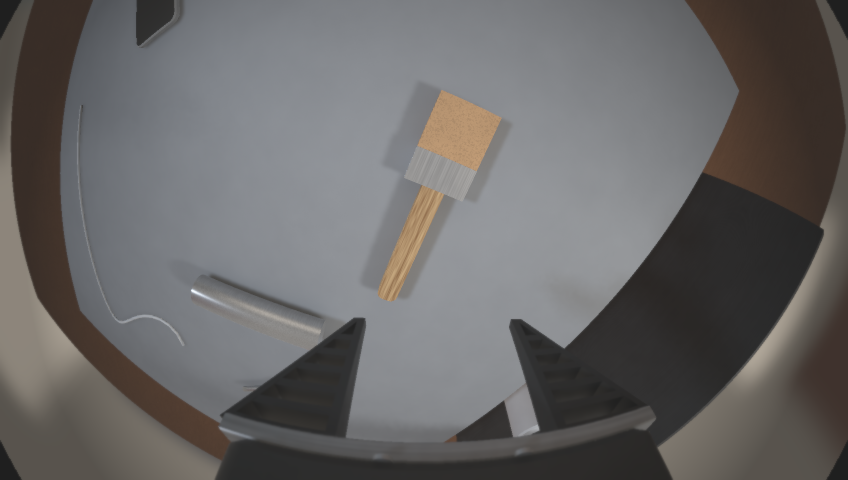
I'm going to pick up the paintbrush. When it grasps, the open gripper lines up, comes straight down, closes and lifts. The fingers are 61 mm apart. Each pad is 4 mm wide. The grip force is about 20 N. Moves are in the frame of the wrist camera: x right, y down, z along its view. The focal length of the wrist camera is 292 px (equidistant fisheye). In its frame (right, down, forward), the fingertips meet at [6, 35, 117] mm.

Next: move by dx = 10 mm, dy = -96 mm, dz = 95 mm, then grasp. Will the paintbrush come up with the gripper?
Yes
